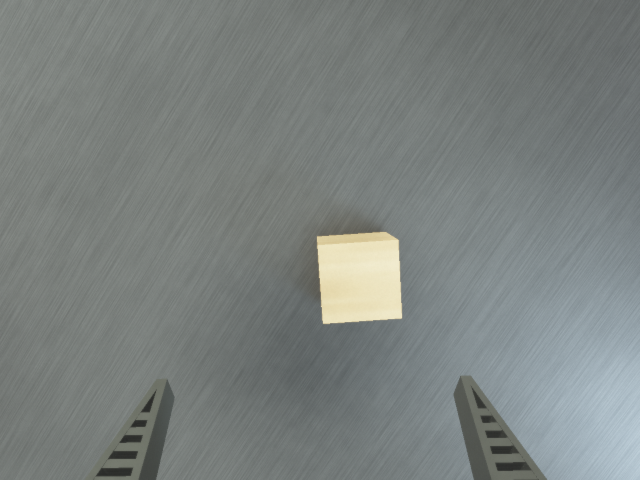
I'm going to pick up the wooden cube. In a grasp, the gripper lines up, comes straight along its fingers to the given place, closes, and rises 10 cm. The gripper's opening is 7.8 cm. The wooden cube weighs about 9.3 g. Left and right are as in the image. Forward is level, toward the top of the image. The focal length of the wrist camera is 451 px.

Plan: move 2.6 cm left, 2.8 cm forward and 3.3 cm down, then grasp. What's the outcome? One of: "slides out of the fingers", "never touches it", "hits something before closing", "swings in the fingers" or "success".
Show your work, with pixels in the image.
Open fingertips: [120, 266] and [351, 264]
Their height above the table: 1.1 cm
Way in: a finger hits the wooden cube at [360, 318].
Answer: hits something before closing
